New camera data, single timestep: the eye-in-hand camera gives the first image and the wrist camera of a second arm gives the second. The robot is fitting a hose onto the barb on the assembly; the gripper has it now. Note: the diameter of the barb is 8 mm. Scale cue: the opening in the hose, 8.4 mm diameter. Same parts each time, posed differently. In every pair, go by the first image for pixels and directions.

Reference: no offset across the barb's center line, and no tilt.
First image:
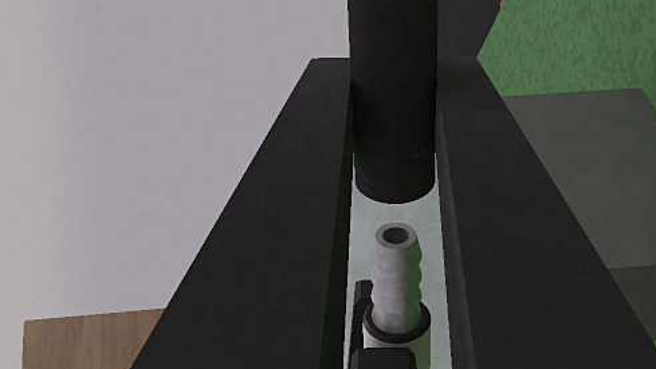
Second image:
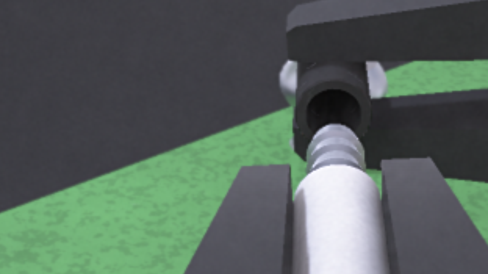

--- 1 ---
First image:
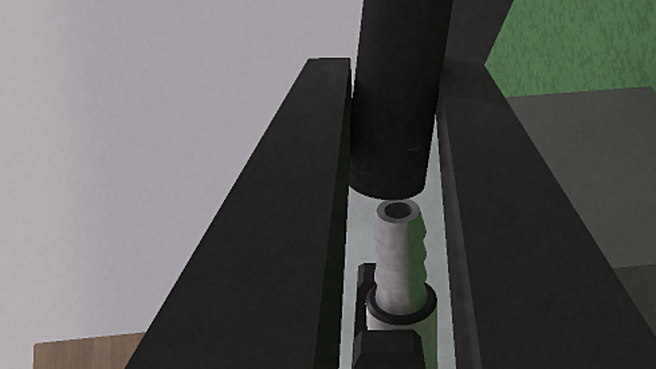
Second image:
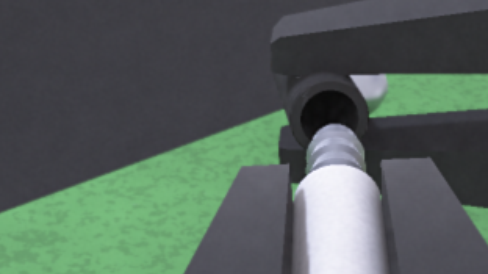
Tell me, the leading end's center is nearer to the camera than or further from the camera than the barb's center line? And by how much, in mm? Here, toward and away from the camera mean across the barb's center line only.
1 mm further
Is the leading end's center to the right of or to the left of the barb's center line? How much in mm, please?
2 mm left
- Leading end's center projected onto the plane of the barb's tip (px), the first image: (385, 208)

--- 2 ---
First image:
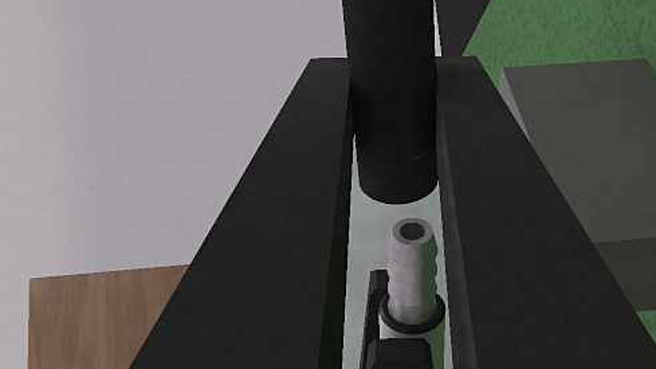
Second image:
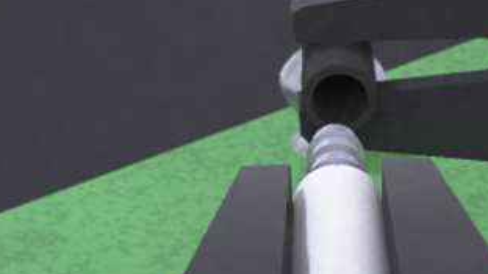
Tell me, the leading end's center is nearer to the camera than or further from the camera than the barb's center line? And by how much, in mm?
1 mm nearer
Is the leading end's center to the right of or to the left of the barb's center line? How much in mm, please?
2 mm left
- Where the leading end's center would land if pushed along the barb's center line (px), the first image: (399, 235)

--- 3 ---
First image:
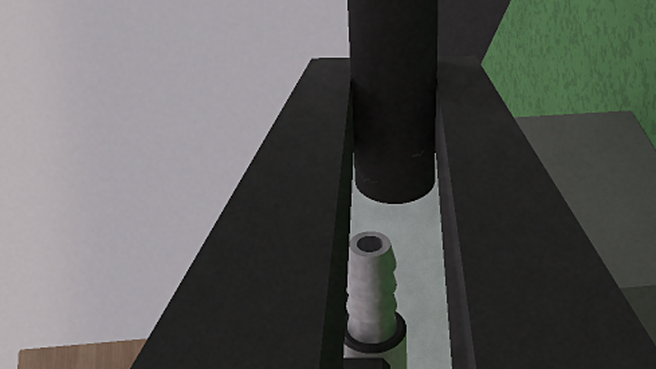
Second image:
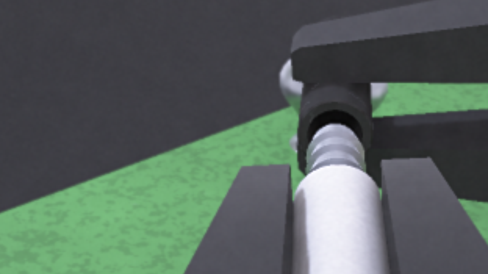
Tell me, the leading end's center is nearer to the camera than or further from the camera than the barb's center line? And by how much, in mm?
0 mm
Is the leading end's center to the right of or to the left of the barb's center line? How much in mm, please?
4 mm right
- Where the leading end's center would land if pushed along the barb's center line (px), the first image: (395, 243)

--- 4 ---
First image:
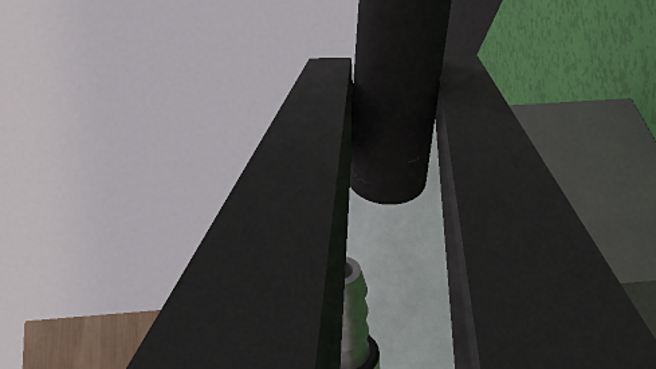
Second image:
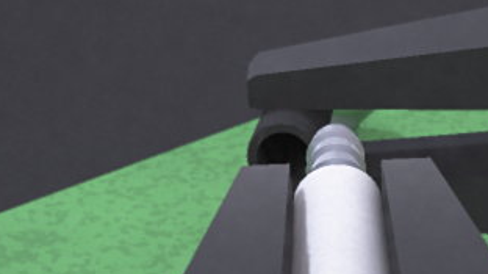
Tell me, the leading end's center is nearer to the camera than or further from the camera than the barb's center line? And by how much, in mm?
7 mm further
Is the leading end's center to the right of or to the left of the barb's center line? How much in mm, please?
7 mm right
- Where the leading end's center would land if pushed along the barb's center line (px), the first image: (387, 235)

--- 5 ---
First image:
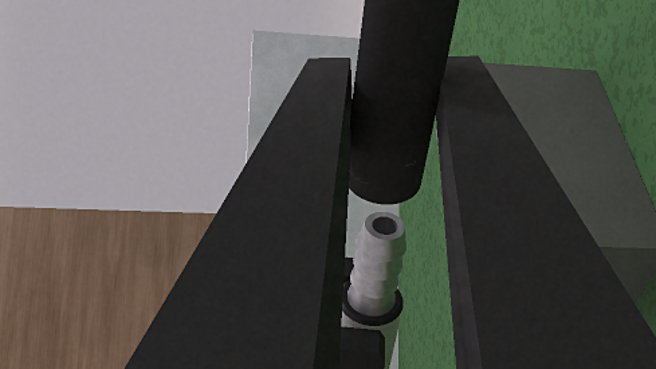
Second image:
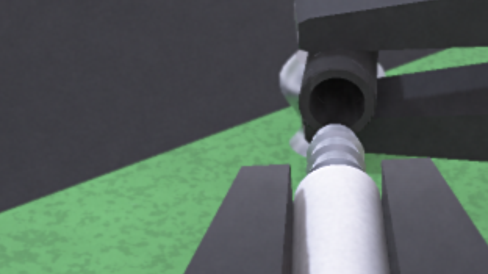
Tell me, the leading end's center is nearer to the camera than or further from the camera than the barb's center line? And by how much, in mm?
1 mm nearer
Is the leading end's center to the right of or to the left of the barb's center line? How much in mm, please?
2 mm left
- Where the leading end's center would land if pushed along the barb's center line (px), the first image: (373, 226)
